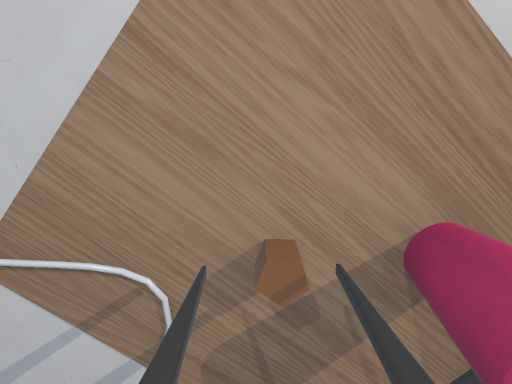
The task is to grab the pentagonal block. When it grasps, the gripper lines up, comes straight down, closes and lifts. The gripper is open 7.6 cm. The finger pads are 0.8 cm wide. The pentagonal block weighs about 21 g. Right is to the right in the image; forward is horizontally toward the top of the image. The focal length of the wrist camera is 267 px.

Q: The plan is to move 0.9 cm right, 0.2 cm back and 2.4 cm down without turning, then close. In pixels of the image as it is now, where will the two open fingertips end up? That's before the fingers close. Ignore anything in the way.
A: [225, 252] and [337, 250]

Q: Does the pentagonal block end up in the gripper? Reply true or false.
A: true

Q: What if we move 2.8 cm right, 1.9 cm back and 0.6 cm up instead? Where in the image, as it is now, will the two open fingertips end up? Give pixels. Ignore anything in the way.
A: [254, 303] and [382, 300]

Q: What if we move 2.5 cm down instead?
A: [212, 248] and [324, 247]
